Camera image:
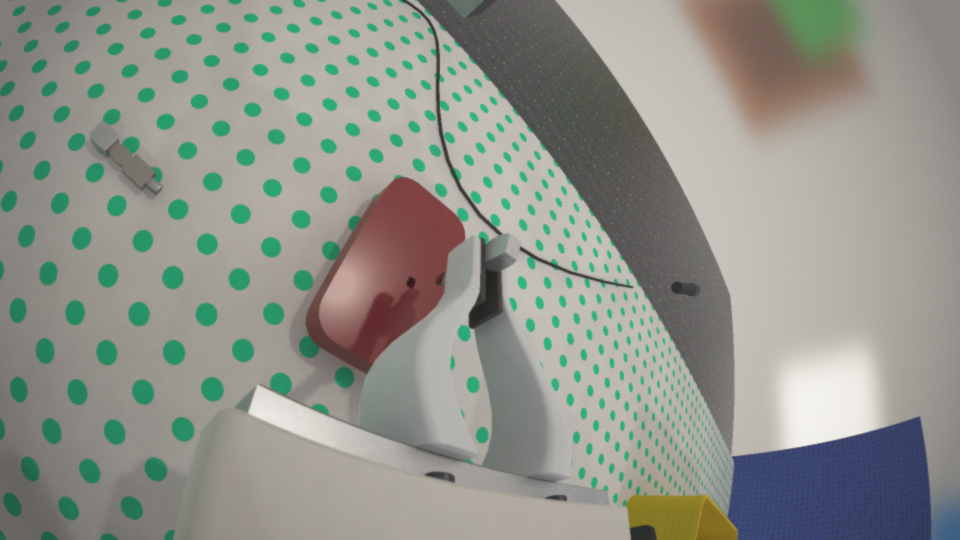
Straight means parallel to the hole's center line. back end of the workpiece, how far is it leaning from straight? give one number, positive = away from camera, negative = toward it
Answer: -3.2°
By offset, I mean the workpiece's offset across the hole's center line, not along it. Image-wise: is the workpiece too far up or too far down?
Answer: Too far down
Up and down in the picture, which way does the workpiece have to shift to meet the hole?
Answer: Up
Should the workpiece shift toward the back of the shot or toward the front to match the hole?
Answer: Toward the front
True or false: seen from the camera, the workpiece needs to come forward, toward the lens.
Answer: True
